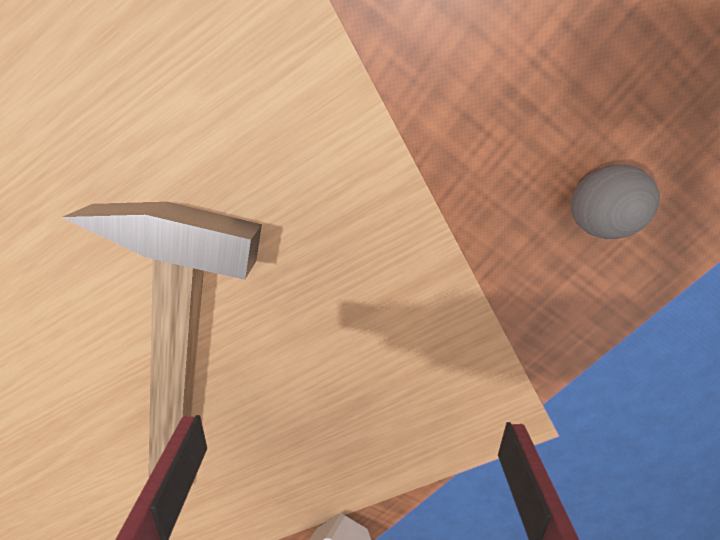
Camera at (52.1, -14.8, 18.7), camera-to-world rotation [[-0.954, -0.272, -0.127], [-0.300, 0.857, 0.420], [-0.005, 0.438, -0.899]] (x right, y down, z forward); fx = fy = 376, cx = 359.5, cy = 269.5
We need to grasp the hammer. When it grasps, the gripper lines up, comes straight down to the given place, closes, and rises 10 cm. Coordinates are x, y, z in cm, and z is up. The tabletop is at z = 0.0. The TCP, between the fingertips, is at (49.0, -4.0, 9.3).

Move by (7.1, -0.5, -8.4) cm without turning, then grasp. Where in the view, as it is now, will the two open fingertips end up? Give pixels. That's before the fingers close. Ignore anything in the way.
(130, 265) and (331, 270)

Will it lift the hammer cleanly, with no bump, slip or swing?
Yes

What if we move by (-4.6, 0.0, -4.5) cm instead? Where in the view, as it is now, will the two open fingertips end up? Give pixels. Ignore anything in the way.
(336, 375) and (556, 380)

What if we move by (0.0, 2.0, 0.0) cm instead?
(197, 468) and (476, 474)

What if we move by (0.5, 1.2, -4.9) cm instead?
(228, 362) and (446, 367)

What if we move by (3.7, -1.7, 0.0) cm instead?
(95, 372) and (421, 379)
